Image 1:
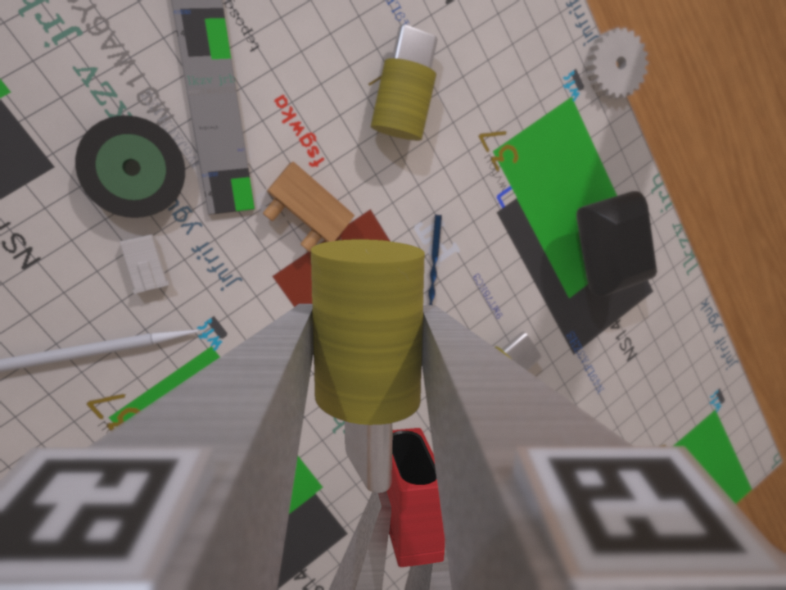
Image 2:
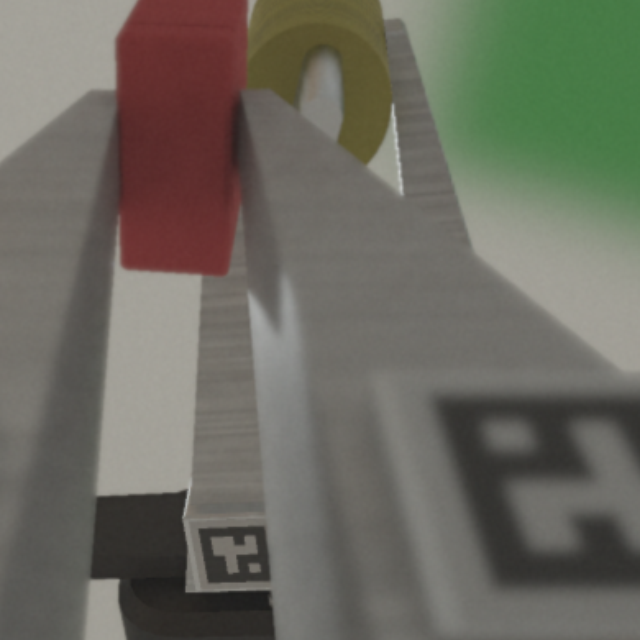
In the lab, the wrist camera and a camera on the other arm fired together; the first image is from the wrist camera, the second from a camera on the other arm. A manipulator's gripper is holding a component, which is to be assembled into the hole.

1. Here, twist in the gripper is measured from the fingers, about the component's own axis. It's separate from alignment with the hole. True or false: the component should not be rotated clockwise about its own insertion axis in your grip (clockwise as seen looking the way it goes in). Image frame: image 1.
False

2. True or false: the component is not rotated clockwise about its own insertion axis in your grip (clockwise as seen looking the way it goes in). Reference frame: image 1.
True

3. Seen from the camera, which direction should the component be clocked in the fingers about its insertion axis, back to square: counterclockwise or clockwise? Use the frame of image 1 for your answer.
clockwise

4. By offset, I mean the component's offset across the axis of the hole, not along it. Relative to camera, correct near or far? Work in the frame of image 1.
Far

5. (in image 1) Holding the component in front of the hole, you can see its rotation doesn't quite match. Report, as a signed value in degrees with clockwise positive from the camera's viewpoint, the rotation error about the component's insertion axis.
-10 degrees

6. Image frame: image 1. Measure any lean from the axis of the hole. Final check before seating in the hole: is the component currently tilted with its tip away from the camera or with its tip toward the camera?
It is tilted with its tip 3° toward the camera.

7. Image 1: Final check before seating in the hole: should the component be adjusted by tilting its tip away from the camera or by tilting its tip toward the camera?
It should be adjusted by tilting its tip 3° away from the camera.

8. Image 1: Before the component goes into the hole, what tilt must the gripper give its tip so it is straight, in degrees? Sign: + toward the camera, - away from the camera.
-3°

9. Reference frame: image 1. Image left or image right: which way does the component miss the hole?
Image left

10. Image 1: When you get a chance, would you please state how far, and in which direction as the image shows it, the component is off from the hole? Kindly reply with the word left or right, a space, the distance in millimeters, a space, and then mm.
left 11.8 mm

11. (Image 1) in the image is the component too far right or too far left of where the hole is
too far left
